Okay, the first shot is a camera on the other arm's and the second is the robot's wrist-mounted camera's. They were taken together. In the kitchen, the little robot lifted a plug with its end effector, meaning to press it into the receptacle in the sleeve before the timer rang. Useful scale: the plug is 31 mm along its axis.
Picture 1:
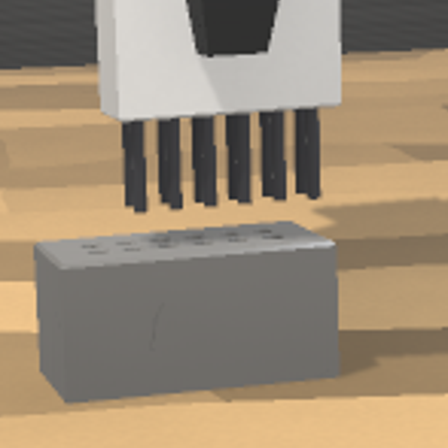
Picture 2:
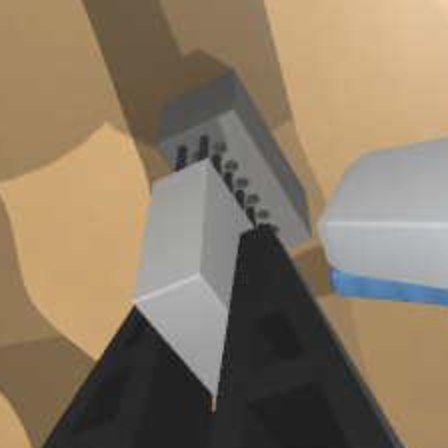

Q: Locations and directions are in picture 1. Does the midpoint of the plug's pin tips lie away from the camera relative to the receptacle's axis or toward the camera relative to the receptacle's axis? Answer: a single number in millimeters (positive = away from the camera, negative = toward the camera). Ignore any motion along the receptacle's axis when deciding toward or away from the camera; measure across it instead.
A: 1.2
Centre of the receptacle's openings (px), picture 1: (181, 241)
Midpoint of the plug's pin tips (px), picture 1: (222, 202)
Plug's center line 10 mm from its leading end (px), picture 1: (219, 101)
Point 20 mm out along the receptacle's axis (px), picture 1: (174, 38)
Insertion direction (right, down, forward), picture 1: [0.05, 0.98, 0.19]
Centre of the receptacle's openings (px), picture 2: (237, 195)
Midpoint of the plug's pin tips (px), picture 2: (223, 189)
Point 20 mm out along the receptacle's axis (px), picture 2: (237, 287)
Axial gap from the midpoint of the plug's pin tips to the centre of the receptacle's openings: 3.6 mm
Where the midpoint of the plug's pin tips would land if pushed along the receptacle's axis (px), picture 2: (224, 175)
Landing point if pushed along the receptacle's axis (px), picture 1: (223, 237)
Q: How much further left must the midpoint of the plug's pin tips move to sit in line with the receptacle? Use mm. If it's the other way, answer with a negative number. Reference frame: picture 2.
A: -2.1
